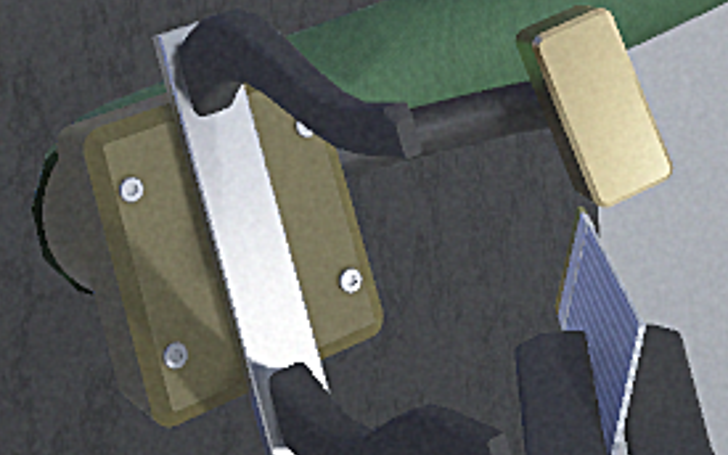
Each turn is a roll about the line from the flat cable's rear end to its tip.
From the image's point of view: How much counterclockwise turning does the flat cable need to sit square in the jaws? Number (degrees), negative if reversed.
19
